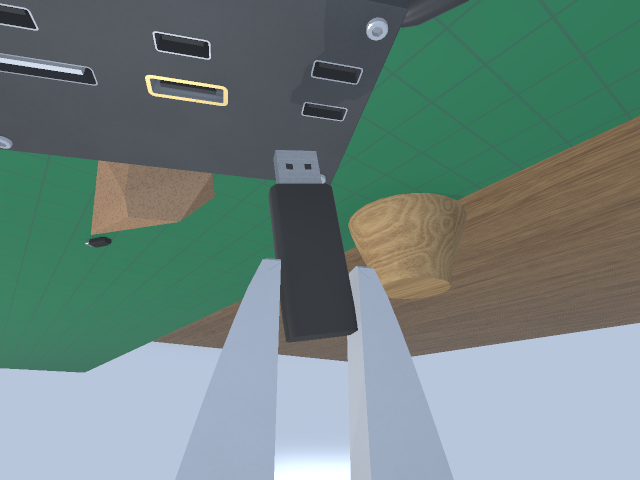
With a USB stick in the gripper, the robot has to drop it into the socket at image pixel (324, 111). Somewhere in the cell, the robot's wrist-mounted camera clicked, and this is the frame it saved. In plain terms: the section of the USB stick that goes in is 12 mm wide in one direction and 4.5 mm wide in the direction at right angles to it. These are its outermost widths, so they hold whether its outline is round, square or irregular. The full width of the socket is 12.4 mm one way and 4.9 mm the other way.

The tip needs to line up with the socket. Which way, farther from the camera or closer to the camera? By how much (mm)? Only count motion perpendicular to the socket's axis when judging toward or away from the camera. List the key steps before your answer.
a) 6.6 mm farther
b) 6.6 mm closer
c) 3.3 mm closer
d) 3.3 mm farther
Tip at x=294, y=154, socket at x=324, y=111
Gap along the axis ≈ 13.1 mm
Pushed straight in, it lands at x=295, y=119
Its miss has a component of 7.9 px farther from the camera
Scale that way ≈ 2.36 px/mm
Offset = 7.9 / 2.36 = 3.3 mm
=> c
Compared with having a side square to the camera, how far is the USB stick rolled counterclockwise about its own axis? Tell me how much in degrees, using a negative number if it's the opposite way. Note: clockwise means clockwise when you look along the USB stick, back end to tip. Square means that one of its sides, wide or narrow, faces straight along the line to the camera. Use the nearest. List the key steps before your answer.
Across its tip, its midline runs from x=274, y=154 to x=314, y=155
Square to the camera, that would run from x=274, y=157 to x=315, y=151
So it's rolled about 16° clockwise
=> -16
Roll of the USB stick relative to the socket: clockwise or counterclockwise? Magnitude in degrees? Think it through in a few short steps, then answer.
Across its tip, its midline runs from x=274, y=154 to x=314, y=155
Matched to the socket, that would run from x=274, y=154 to x=314, y=154
So it's rolled about 2° clockwise
=> 2 deg clockwise
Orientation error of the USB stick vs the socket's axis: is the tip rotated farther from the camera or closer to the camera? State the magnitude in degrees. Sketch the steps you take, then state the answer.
If it were straight, the USB stick would be seen about 53° from end-on
It's seen about 55° from end-on
Its back end leans 55 - 53 = 2° farther from the camera, so its tip points closer to the camera
=> 2 deg closer
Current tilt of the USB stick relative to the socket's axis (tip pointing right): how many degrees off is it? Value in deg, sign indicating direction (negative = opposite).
-8
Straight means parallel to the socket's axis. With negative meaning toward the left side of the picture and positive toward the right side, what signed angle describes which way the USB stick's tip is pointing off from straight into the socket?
-8°
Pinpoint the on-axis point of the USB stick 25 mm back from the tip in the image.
x=306, y=232
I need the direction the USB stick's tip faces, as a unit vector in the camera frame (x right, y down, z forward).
[-0.15, -0.91, 0.38]
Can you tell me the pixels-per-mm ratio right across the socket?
3.4
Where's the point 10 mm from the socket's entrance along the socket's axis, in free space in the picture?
x=324, y=138
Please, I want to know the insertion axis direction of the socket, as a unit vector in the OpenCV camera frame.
[-0.01, -0.91, 0.42]
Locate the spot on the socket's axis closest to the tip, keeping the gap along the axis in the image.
x=324, y=147
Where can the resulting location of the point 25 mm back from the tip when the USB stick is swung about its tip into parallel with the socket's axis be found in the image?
x=292, y=232
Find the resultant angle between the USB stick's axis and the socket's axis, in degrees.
9
